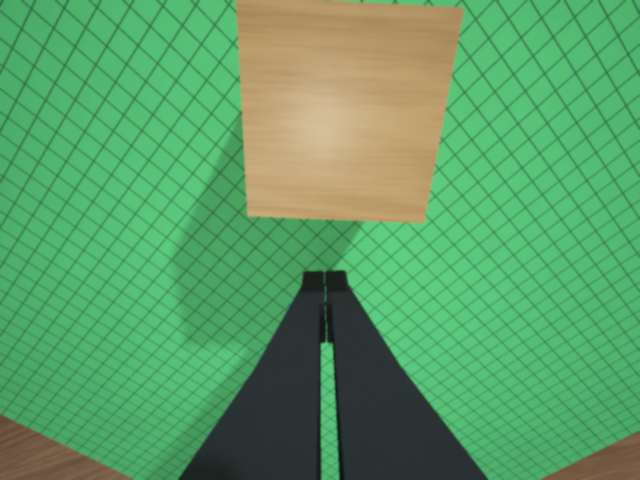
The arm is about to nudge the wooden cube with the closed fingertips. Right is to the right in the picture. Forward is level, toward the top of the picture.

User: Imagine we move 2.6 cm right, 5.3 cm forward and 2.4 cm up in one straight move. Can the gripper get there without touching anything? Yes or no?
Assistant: No

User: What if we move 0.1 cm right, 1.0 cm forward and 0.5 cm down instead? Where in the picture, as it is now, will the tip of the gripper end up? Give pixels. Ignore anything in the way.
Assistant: [327, 265]

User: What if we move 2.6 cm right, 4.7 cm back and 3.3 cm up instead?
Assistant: [386, 427]
